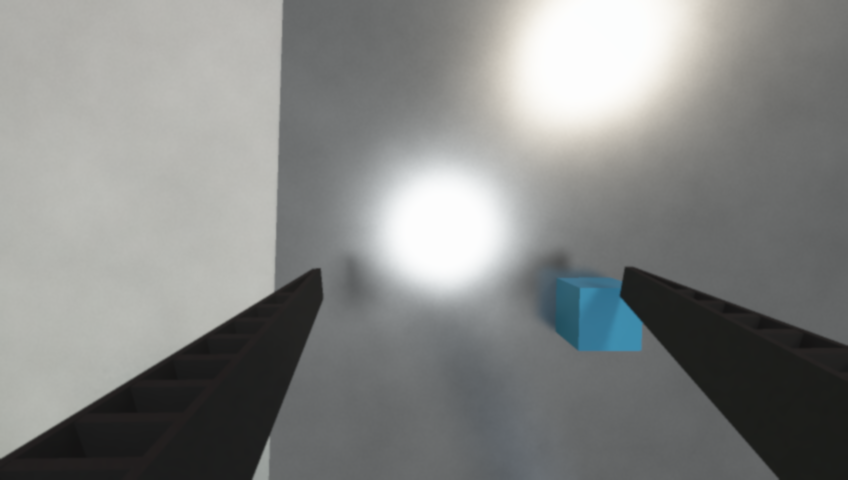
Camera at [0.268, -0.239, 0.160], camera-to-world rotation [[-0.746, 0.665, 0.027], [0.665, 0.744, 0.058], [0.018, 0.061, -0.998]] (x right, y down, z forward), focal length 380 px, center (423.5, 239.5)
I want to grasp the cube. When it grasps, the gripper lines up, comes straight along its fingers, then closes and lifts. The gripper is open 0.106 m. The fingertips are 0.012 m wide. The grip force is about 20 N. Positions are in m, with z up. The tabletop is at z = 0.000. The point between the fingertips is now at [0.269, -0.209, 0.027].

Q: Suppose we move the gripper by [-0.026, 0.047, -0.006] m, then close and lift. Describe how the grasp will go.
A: It's held firmly, and lifts cleanly.

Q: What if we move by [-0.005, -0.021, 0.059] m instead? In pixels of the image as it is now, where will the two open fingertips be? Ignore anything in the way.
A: [191, 239] and [733, 237]
